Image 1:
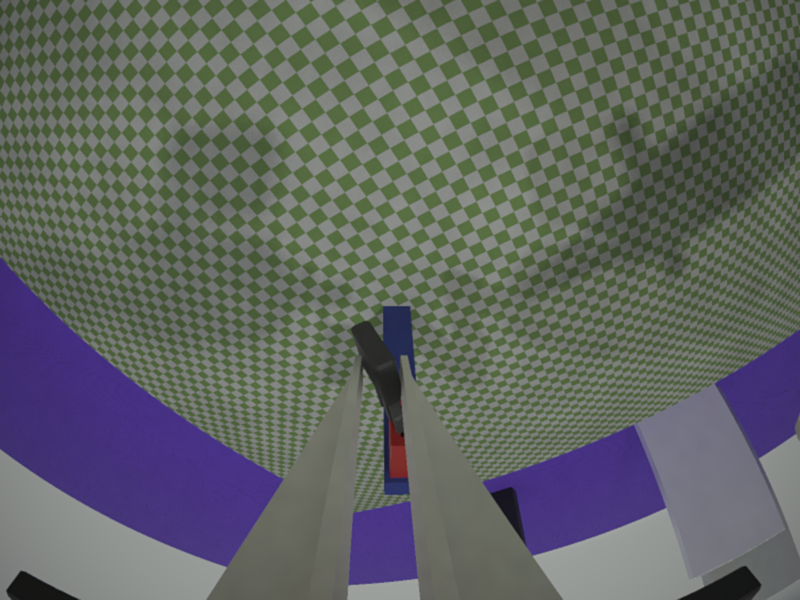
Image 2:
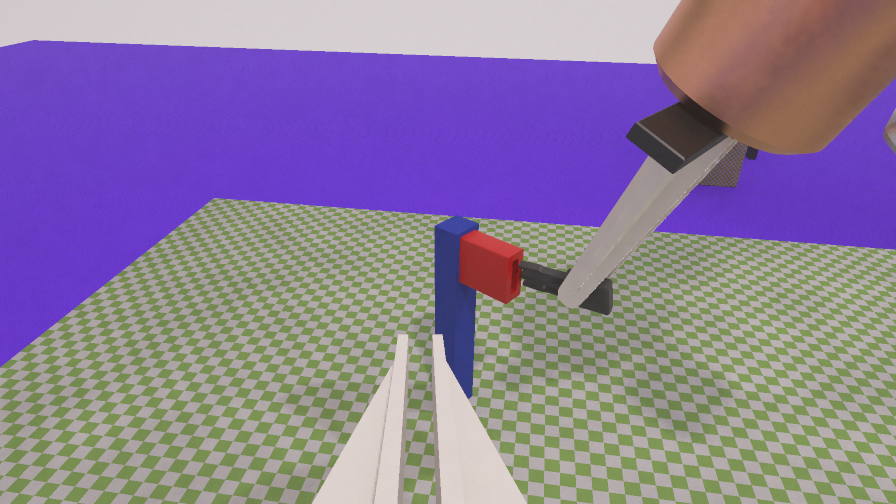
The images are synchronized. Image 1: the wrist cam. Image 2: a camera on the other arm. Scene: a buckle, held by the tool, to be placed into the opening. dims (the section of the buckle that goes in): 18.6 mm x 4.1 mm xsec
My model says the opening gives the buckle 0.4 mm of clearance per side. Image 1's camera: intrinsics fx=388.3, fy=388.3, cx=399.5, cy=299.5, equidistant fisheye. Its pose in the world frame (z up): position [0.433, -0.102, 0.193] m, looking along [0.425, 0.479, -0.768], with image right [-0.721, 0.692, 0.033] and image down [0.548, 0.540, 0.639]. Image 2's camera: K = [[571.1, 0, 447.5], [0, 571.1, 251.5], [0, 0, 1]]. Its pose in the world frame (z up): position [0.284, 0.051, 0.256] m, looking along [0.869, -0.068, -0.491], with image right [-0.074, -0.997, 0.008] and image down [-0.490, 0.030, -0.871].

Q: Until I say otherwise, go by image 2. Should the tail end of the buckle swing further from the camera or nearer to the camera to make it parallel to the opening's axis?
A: nearer
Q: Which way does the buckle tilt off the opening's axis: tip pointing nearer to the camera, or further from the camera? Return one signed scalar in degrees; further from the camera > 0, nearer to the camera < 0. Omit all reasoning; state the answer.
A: -8
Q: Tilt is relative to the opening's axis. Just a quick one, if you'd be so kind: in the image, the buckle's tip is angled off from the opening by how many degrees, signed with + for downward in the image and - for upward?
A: +7°
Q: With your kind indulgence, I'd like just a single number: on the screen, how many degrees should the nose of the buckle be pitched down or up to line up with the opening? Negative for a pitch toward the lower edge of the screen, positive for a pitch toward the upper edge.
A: +7°
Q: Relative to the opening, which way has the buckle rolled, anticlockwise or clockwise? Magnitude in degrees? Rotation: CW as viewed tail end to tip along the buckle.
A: anticlockwise, 25 deg
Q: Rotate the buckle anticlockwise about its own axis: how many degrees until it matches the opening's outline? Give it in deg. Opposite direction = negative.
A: -25
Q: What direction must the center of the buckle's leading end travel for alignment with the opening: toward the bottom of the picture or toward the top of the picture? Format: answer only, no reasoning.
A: down
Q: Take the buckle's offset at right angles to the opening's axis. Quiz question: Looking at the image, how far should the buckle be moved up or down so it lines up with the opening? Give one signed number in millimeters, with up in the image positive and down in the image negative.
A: -3 mm
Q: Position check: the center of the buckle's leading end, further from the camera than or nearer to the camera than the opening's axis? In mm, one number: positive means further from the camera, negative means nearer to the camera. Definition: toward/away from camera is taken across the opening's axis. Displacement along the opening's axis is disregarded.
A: +4
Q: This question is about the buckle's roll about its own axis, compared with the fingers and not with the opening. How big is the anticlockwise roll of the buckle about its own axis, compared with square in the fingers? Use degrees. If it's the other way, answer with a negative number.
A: +25
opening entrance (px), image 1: (405, 417)
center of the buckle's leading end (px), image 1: (393, 416)
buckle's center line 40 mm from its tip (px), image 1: (374, 353)
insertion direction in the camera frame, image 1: [-0.03, 0.77, 0.64]
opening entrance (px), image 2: (514, 276)
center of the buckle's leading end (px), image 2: (522, 273)
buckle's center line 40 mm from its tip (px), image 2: (599, 295)
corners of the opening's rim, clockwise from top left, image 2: (512, 261), (518, 258), (516, 291), (510, 295)
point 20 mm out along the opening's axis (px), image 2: (548, 291)
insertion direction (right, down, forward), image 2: [-0.75, -0.33, 0.58]
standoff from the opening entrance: 1 mm
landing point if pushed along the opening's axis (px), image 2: (520, 272)
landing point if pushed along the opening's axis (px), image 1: (393, 417)
